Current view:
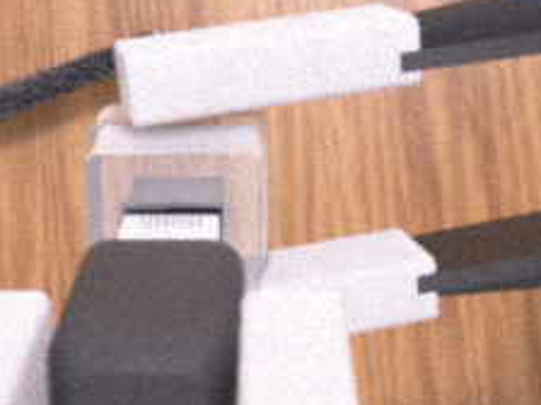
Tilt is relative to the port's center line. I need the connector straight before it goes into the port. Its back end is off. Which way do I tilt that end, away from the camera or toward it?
Toward the camera.
